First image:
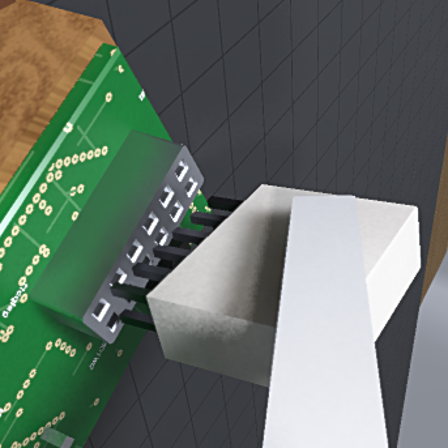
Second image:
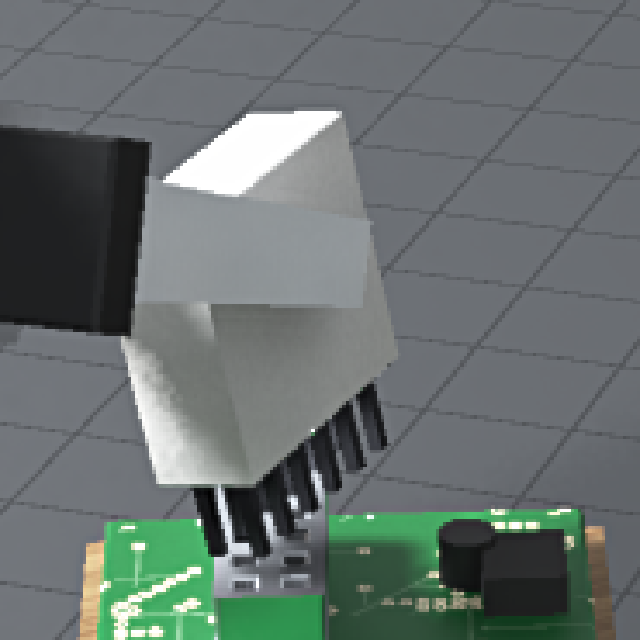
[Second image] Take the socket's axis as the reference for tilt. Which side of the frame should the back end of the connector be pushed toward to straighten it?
Right
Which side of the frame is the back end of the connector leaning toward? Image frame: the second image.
Left
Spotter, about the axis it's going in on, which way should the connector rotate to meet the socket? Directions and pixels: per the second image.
Counterclockwise
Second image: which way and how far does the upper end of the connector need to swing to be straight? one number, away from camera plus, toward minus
-5°
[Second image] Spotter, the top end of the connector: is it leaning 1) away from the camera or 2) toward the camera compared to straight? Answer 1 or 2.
1
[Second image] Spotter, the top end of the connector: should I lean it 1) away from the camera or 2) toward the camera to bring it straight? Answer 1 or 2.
2
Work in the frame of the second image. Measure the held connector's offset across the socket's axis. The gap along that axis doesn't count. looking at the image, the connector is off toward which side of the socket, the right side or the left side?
the right side
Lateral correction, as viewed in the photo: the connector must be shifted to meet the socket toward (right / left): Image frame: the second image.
Left
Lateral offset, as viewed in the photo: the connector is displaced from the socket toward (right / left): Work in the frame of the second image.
Right
